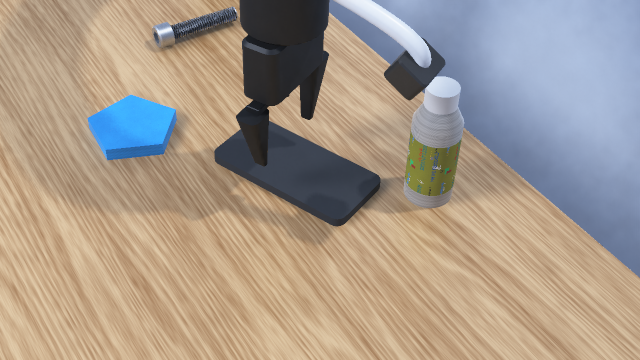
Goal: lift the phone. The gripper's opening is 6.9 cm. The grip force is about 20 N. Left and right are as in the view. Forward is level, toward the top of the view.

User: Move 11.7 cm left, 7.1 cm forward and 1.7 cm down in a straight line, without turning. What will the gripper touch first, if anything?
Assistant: Nothing
